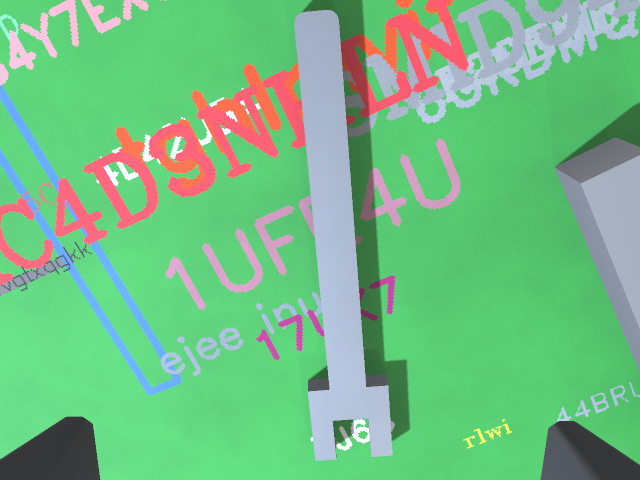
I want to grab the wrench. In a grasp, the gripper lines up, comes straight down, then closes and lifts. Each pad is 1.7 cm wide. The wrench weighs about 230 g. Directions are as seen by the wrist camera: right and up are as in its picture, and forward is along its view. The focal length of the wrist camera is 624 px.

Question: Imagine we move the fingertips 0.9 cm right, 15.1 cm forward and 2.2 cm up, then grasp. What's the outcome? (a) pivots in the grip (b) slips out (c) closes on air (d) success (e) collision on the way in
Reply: d
